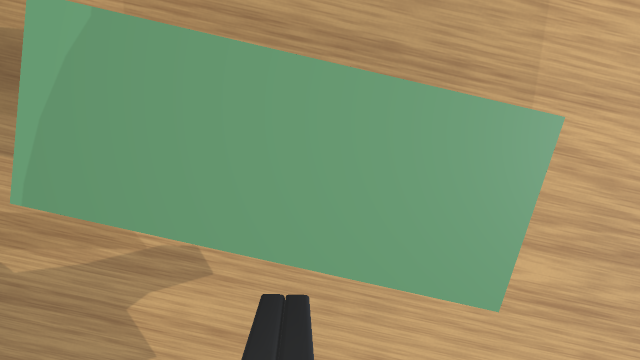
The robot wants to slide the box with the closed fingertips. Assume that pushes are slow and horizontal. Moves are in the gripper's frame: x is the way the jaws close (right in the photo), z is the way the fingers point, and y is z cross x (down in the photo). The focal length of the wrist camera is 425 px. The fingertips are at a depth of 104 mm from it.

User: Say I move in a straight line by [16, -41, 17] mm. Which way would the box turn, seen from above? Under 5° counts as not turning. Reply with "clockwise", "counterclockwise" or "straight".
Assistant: counterclockwise

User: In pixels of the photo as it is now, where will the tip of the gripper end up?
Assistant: [358, 124]

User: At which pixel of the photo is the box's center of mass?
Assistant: [295, 139]

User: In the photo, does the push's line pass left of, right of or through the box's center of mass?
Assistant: Right of it

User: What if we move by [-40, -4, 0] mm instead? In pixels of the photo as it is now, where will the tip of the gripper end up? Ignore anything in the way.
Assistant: [121, 293]

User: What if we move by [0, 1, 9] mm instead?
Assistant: [289, 282]
